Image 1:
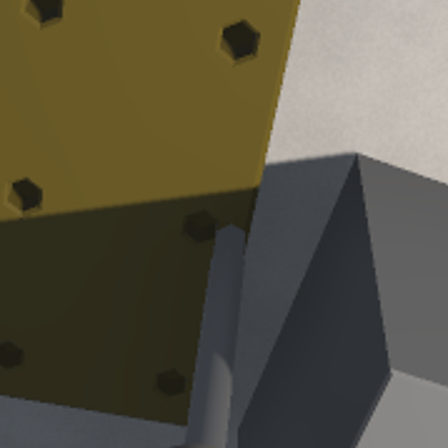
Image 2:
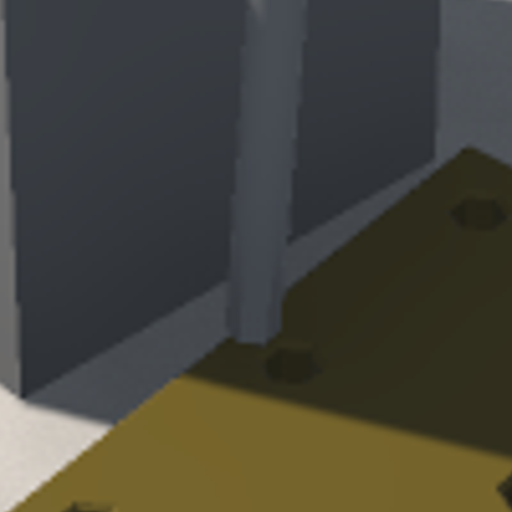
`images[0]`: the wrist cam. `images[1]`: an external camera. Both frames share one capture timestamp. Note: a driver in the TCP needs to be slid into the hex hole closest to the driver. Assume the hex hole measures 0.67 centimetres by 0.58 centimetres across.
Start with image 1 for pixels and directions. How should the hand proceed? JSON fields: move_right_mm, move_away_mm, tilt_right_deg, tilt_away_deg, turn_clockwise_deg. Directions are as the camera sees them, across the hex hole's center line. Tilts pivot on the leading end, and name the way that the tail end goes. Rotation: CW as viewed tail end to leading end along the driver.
{"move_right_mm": -5.7, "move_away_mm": -1.0, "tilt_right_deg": 2, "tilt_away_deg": -2, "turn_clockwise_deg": 10}
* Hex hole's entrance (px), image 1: (201, 229)
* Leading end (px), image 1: (230, 238)
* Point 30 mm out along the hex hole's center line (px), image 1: (196, 303)
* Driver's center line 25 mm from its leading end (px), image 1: (222, 304)
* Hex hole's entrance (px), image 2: (291, 361)
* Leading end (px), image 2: (252, 330)
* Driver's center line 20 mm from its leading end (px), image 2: (262, 194)
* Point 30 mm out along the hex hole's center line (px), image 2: (292, 157)
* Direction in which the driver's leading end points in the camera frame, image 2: [-0.08, 0.73, 0.67]
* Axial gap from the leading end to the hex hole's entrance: 1.3 mm
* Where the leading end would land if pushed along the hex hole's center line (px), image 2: (252, 339)
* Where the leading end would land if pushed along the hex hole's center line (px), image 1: (231, 235)
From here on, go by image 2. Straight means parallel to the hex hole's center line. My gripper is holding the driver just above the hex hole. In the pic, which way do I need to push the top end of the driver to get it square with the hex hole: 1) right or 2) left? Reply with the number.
2
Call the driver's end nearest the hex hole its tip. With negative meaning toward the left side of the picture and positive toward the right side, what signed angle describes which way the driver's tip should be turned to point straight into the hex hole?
+3°
